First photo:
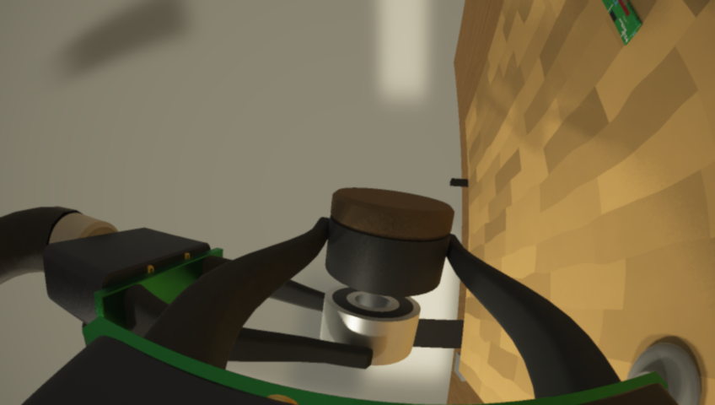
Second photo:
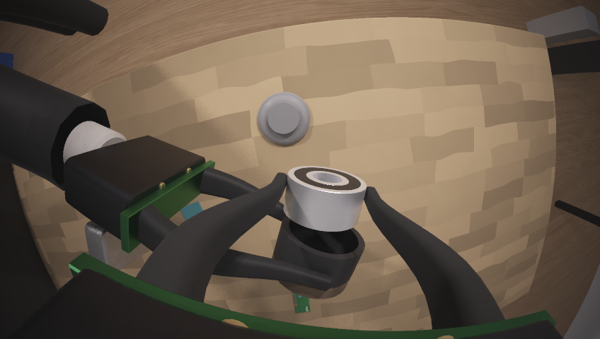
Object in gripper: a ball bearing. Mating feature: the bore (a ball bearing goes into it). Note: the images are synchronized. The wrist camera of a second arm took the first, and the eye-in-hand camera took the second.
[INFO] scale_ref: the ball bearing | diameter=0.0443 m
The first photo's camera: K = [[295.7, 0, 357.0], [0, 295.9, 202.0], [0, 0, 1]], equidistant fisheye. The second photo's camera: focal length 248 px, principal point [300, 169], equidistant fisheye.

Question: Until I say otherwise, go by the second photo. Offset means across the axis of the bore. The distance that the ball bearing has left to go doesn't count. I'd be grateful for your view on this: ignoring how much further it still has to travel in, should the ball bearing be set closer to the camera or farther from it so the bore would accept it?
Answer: farther
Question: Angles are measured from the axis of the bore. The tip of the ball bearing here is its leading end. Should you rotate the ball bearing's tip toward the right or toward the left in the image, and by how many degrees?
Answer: Toward the left, 7°
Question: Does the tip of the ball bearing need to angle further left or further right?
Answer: Further left
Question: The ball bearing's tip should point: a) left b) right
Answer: a
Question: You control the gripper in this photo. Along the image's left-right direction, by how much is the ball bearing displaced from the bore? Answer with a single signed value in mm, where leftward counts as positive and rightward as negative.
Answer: +5.8 mm
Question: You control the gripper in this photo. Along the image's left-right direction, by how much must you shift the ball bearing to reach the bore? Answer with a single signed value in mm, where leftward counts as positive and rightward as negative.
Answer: -5.8 mm
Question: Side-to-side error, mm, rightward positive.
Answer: -5.8 mm
